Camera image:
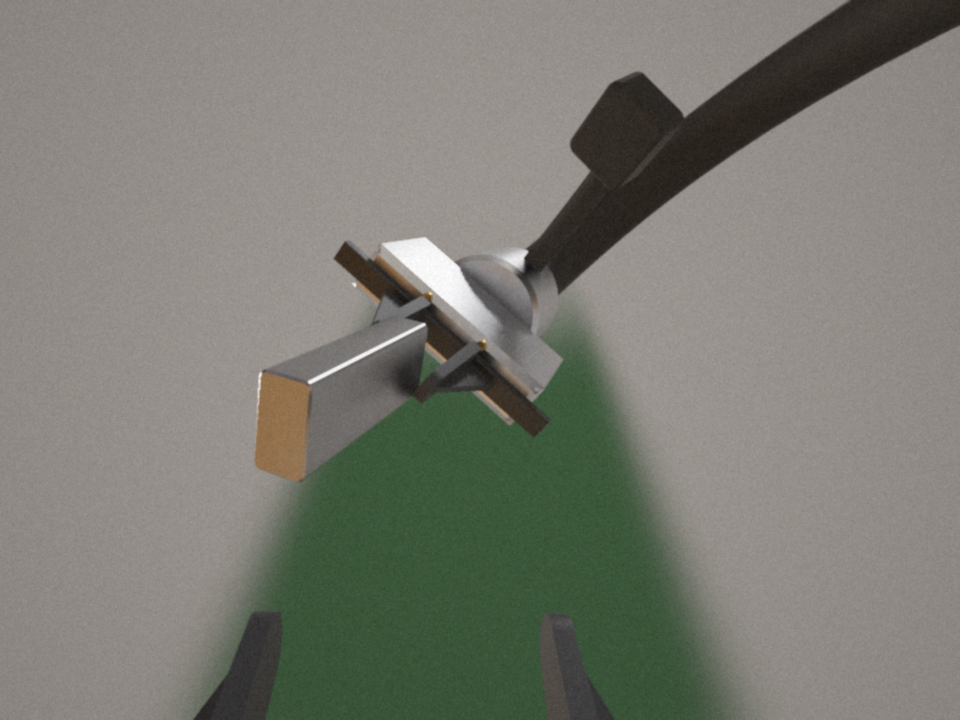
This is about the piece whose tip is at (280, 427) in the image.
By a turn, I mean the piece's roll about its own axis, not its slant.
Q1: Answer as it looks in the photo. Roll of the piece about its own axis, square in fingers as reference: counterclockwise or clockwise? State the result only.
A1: counterclockwise
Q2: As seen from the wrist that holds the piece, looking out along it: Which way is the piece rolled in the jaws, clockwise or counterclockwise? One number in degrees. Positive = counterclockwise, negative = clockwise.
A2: -28
